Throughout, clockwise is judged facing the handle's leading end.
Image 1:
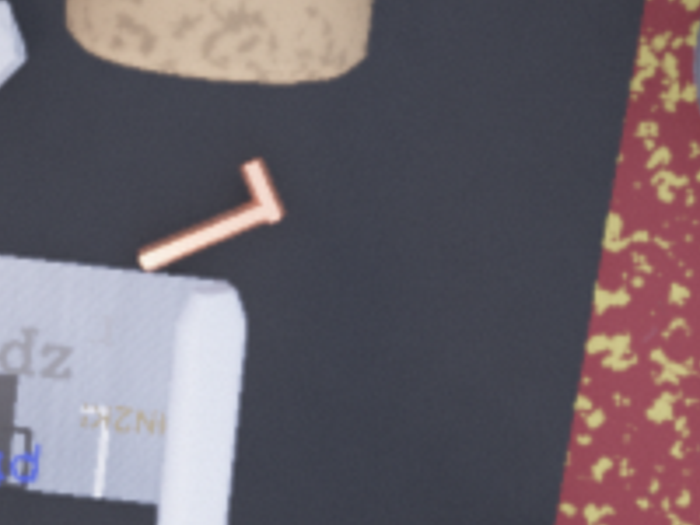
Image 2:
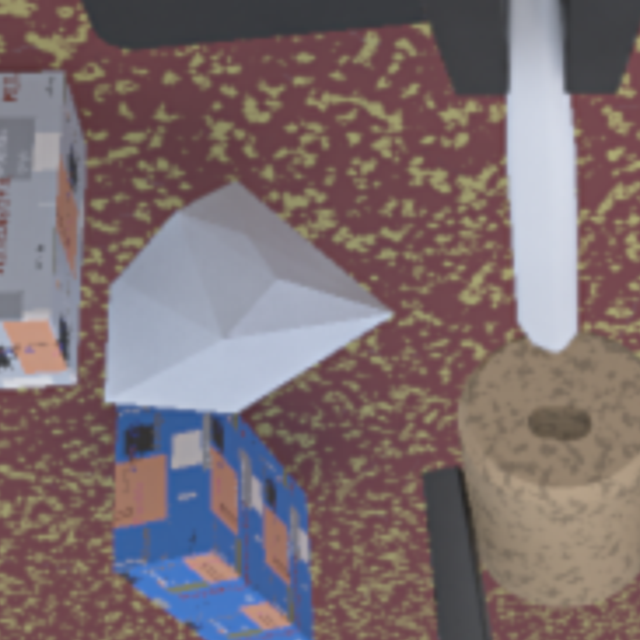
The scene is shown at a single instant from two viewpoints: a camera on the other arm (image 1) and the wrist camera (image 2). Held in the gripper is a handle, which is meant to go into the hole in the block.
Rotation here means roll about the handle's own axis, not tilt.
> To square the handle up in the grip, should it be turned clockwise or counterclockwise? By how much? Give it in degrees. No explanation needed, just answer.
27° clockwise

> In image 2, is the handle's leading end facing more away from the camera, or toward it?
away
